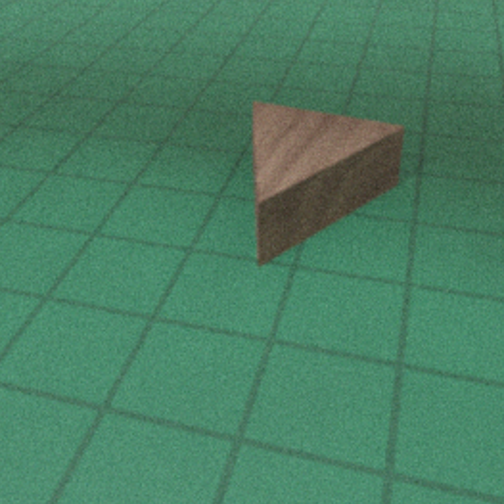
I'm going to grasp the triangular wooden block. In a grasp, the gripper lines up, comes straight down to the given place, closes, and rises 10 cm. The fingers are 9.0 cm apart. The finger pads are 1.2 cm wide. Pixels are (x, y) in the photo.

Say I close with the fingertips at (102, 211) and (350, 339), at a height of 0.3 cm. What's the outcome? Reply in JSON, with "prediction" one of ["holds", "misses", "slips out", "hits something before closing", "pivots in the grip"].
{"prediction": "misses"}
